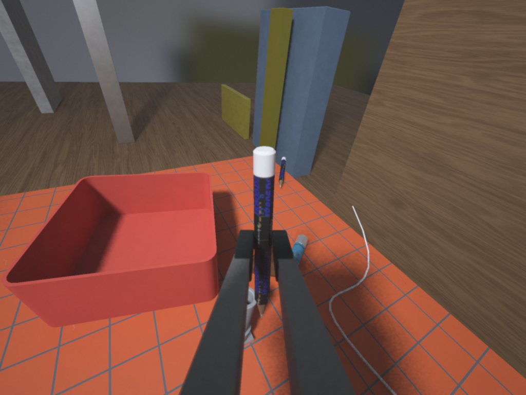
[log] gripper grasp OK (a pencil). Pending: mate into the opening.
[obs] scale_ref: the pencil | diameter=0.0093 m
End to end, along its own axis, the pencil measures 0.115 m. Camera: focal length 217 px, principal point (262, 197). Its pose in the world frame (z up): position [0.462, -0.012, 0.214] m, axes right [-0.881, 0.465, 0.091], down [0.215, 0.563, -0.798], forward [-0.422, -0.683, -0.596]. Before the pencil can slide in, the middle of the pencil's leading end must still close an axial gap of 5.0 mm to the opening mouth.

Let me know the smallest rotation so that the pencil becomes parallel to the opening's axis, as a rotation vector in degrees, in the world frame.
[-8, -8, -1]
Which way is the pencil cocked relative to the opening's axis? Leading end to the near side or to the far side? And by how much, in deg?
1° to the near side
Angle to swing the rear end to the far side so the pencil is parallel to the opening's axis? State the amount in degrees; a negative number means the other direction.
-1
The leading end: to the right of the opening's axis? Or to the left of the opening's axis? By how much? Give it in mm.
14.7 mm right
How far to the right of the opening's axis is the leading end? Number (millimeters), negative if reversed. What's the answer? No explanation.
14.7
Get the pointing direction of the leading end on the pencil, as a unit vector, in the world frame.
[-0.01, 0.14, -0.99]
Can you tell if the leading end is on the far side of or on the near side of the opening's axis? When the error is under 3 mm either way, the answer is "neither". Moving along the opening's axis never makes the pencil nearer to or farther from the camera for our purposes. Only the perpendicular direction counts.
near side
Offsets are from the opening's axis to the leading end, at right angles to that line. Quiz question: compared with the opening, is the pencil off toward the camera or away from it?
Toward it
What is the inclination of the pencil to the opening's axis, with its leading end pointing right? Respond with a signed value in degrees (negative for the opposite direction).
11
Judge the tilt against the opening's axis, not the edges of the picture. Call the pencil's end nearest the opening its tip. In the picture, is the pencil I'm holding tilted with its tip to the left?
No
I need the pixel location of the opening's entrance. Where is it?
(246, 296)
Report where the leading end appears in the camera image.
(261, 316)
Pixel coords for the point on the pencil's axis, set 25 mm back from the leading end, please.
(262, 292)
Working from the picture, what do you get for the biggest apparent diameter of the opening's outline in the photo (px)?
16
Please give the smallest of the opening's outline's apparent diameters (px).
14
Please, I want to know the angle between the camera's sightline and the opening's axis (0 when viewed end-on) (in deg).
32
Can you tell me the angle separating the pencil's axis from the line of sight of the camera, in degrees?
31
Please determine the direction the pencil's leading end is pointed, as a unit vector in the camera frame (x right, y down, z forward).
[-0.01, 0.87, 0.50]
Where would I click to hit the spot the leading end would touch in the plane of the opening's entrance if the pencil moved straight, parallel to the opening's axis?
(260, 320)
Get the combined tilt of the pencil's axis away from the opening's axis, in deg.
11
